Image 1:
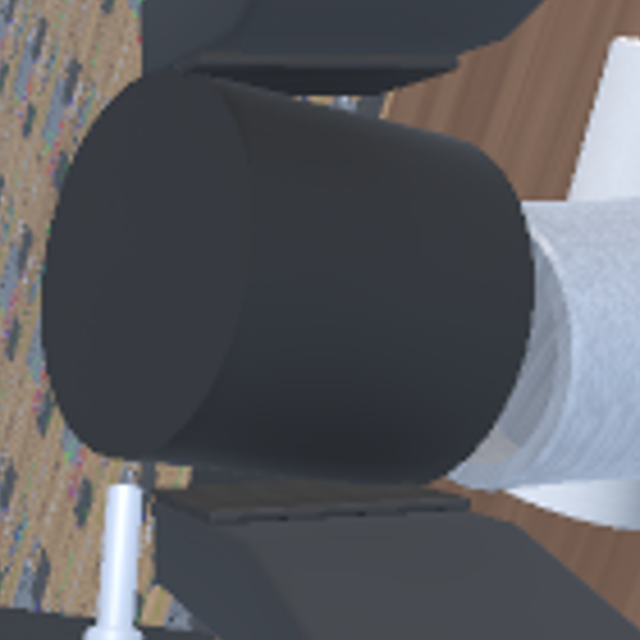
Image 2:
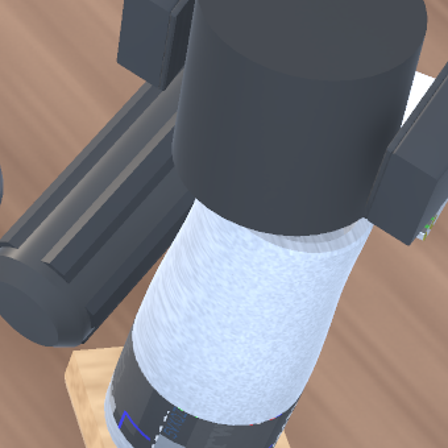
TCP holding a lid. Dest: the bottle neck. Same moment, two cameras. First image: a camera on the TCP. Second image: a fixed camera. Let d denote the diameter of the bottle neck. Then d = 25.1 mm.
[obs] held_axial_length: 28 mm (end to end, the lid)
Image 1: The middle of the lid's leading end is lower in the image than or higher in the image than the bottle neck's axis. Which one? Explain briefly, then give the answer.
Leading end at (412, 311), bottle neck at (473, 346)
Gap along the axis ≈ 5.0 mm
Pushed straight on, it lands at (456, 309)
Its miss has a component of 37.0 px toward the top of the picture
Scale that way ≈ 11.46 px/mm
Offset = 37.0 / 11.46 = 3.2 mm
Answer: Higher
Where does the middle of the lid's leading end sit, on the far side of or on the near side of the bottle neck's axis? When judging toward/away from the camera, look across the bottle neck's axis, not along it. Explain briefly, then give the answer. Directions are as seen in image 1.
Image 1: leading end at (412, 311), bottle neck at (473, 346)
Image 2: leading end at (279, 160), bottle neck at (294, 187)
Let g be the gap along the axis, d the offset away from image 1's camera, and s the offset downward in image 1
s ≈ -3.2 mm
In image 1 it looks 5.1 mm out along the axis: 0.75 g + 0.66 d + 0.01 s = 5.1
In image 2 it looks 2.5 mm out along the axis: 0.71 g - 0.69 d - 0.11 s = 2.5
Solving: g = 5.0 mm, d = 2.1 mm
Answer: Far side
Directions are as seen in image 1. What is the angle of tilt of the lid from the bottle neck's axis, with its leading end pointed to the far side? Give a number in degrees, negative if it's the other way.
1
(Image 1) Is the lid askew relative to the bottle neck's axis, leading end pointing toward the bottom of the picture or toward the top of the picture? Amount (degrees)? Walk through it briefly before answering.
Leading end at (412, 311)
20 mm back along its center line: (221, 277)
If it were straight, that would be at (219, 317)
The difference has a component of 39.3 px toward the top of the picture
At about 12.48 px/mm, that's 39.3 / 12.48 = 3.1 mm
Its back end leans asin(3.1 / 20) = 9° that way, so its leading end points toward the bottom of the picture
Answer: Down, 9°
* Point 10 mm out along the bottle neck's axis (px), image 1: (383, 350)
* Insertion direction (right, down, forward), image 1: [0.82, -0.02, 0.57]
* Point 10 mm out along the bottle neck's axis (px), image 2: (316, 140)
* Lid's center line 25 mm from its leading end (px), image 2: (309, 20)
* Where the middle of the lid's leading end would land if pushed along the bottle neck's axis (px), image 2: (269, 183)
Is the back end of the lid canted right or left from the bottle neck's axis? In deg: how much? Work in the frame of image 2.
Left, 9°
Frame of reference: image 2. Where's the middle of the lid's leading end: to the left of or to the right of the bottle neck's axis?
Left
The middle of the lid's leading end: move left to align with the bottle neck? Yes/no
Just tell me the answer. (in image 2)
No
